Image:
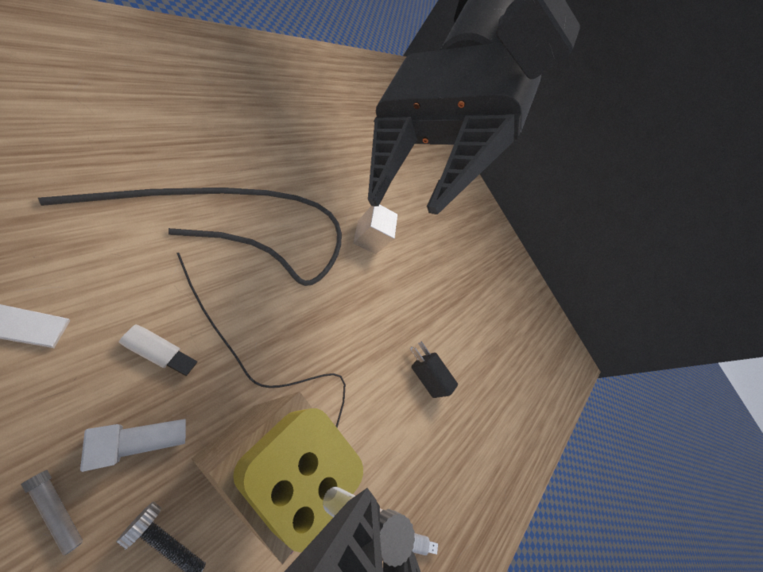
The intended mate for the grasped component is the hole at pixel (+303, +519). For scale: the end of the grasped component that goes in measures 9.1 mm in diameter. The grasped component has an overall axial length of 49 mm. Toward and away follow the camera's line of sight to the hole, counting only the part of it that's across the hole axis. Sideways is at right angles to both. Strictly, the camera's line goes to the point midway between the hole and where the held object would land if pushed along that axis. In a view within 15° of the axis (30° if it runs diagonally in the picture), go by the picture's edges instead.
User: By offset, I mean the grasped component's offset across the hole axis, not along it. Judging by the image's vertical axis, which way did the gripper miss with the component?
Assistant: Up
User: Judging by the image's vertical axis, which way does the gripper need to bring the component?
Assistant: Down
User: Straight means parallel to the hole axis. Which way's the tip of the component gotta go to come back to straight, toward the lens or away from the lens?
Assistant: Toward
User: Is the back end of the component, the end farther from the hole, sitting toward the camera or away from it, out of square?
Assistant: Toward the camera
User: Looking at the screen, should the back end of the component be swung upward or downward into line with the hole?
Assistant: upward
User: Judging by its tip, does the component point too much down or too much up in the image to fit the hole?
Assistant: up
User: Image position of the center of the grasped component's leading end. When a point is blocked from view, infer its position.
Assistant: (333, 500)
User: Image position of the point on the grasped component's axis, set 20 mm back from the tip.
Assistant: (354, 512)
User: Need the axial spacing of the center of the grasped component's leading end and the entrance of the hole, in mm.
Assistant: 23.9
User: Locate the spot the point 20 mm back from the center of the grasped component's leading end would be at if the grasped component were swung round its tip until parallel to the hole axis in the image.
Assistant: (357, 509)
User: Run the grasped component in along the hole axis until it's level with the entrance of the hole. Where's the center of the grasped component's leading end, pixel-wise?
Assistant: (311, 491)
